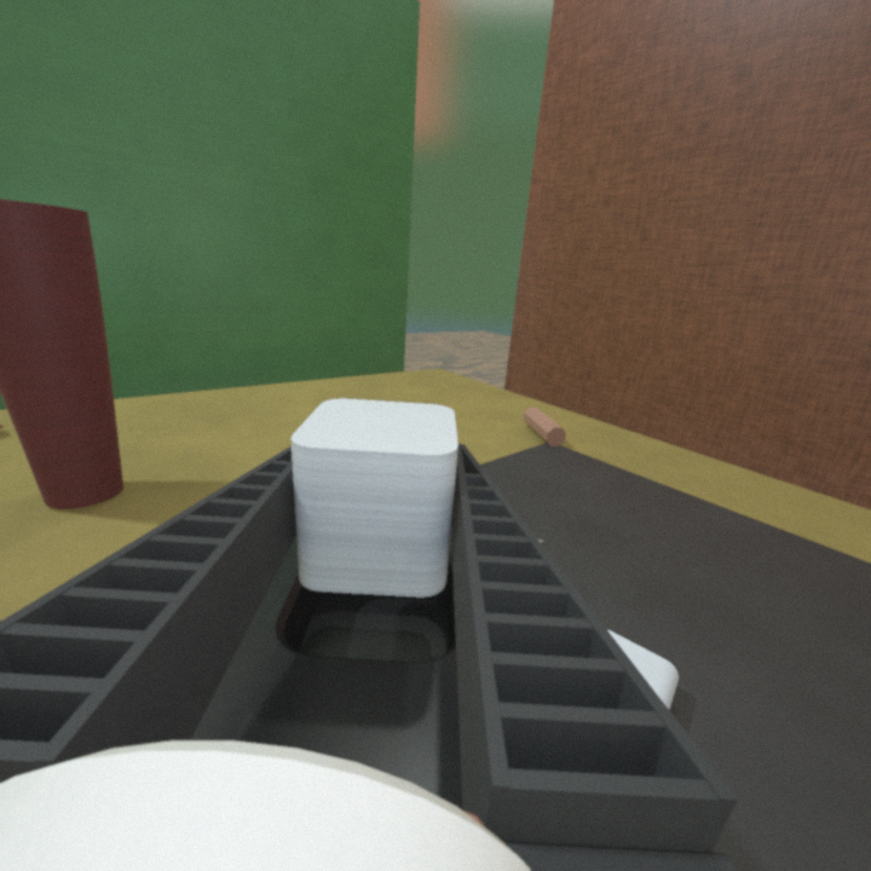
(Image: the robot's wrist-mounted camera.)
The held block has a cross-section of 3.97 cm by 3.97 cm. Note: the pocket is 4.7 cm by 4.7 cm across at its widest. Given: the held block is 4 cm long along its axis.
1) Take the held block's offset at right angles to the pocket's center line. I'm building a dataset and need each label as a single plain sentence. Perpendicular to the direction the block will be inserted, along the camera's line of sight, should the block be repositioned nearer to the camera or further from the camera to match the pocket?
It should be repositioned nearer to the camera.
